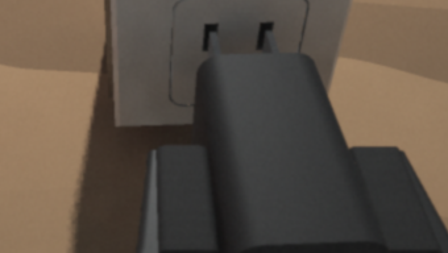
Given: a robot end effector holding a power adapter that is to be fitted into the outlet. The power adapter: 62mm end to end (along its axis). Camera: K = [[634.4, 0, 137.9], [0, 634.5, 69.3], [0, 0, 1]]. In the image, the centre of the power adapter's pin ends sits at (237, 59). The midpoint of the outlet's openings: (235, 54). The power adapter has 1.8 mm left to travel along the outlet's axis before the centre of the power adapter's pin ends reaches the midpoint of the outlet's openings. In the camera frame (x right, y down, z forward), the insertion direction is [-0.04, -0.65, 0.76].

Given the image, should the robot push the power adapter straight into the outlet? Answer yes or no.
Yes. It's lined up and straight, so push it straight in.
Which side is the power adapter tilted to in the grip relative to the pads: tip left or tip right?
Left
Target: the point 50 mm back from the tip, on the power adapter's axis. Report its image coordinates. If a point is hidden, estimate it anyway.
(282, 240)
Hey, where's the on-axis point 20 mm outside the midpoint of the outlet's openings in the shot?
(250, 113)
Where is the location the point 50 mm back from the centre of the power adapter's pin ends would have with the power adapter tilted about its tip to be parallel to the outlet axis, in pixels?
(282, 240)
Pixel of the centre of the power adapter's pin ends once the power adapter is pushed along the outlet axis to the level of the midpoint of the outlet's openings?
(236, 54)
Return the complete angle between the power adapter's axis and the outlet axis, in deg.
0°
